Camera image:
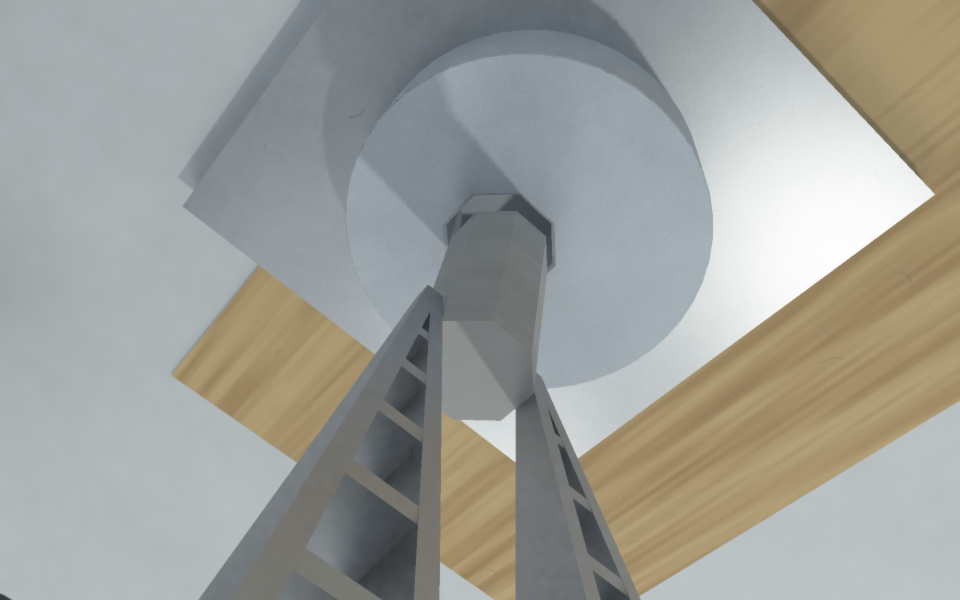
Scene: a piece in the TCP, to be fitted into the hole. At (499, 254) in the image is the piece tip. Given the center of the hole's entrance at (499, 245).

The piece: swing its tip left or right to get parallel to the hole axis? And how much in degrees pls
Right, 1°

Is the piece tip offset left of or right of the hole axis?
Right

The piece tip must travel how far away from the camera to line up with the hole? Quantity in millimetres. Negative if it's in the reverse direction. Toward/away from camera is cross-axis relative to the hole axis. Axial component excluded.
1.1

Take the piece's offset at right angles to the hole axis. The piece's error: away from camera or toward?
Toward the camera.

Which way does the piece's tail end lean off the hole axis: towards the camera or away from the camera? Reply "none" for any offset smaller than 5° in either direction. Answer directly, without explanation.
none
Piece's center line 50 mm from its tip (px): (474, 362)
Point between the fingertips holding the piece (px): (480, 337)
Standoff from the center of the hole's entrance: 7.4 mm
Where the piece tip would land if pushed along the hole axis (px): (502, 242)
